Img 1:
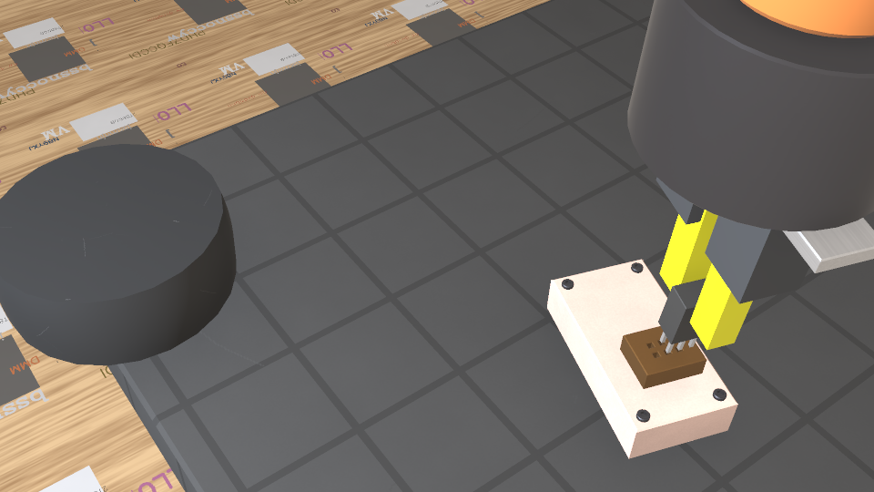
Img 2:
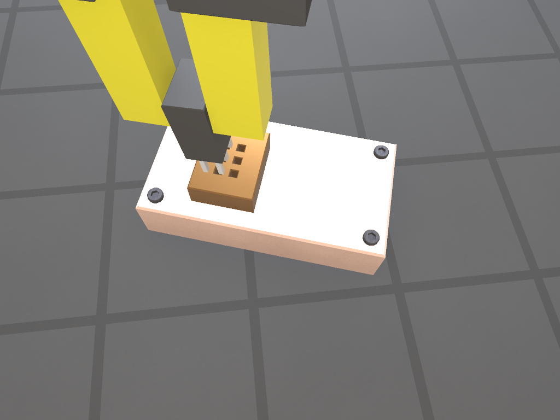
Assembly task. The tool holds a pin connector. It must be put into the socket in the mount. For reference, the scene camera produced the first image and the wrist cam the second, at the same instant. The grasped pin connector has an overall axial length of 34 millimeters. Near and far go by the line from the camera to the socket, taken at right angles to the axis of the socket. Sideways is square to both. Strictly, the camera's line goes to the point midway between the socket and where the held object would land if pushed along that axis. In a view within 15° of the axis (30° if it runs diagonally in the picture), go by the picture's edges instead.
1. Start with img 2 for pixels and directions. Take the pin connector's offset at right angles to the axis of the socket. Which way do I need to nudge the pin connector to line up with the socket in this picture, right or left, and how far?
Right, 4 mm
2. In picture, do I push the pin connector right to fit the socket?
Yes
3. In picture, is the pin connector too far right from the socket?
No
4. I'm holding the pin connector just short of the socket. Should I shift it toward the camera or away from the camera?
I should shift it away from the camera.
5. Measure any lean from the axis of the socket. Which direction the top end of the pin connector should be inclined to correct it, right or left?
It should be inclined to the right.
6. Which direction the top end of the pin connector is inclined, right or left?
It is inclined to the left.
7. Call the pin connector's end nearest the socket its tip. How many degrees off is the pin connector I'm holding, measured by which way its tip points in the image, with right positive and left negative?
5.5°
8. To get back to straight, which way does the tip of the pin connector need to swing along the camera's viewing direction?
Away from the camera
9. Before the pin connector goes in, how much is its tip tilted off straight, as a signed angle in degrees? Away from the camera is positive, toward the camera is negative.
-1.9°
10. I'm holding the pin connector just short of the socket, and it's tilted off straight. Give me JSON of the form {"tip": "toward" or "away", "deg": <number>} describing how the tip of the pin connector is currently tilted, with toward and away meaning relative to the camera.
{"tip": "toward", "deg": 1.9}
